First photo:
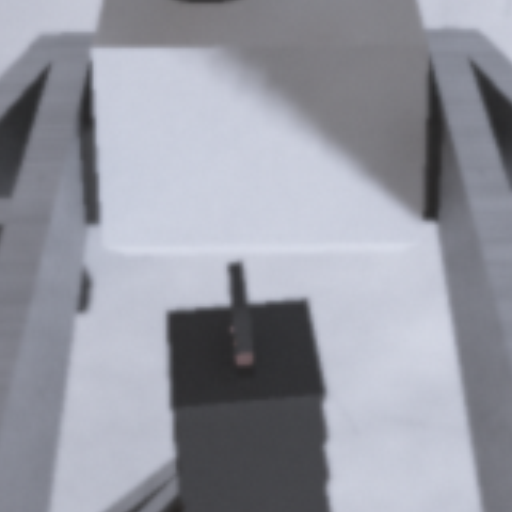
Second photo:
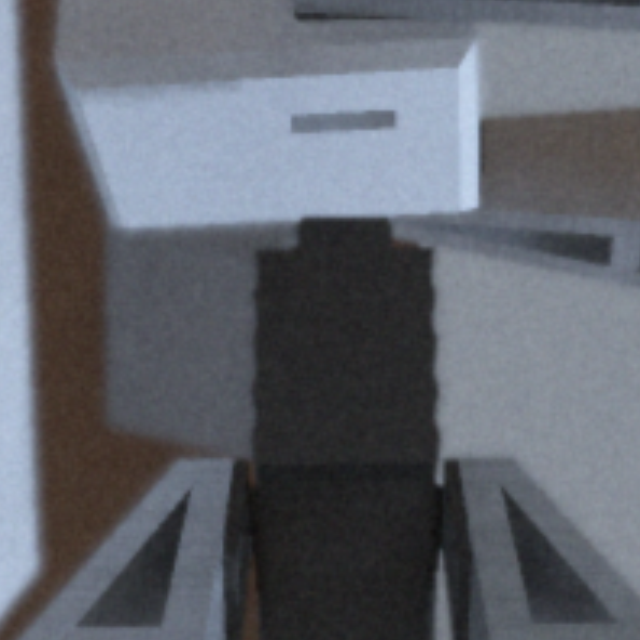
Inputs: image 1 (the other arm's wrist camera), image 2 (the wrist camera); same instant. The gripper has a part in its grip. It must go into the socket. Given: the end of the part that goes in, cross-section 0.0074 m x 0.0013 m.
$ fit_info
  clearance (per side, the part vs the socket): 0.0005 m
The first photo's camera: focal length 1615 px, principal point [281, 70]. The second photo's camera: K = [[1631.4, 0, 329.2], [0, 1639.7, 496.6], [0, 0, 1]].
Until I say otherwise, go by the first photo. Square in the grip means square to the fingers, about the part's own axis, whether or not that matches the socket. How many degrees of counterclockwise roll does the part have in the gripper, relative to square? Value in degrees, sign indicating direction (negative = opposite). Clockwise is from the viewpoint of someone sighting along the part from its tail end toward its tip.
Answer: 0

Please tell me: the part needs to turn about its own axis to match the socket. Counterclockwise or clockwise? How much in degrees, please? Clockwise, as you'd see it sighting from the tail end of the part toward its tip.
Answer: Counterclockwise, 4 degrees

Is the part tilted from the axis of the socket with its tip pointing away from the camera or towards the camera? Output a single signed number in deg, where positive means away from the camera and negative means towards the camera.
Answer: 0

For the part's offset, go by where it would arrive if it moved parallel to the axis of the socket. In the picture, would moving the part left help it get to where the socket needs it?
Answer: Yes

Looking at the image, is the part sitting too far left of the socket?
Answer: No

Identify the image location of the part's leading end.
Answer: [238, 283]

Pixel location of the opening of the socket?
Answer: [212, 190]

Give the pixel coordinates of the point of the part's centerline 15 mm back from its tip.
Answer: [249, 445]

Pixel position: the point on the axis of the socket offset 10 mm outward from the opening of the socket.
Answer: [215, 306]

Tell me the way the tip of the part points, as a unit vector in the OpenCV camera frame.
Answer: [-0.05, -0.91, -0.41]

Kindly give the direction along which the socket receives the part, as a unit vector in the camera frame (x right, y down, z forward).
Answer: [-0.01, -0.91, -0.40]

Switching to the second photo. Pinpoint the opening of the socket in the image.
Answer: [342, 121]

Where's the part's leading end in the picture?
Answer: [344, 220]

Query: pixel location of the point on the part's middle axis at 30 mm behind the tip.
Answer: [346, 584]

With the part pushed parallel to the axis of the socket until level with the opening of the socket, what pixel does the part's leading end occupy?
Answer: [343, 135]

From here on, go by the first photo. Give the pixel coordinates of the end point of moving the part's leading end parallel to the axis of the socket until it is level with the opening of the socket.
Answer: [236, 189]

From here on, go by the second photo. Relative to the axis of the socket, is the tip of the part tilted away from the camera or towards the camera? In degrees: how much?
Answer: Towards, 2 degrees

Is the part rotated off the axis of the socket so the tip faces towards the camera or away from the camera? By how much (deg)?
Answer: Towards, 2 degrees

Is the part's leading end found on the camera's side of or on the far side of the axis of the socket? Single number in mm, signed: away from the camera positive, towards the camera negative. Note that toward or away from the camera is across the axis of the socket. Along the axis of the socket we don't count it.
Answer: 1.8

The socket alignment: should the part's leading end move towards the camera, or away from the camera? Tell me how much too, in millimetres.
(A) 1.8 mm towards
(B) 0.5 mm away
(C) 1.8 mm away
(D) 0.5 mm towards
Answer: A
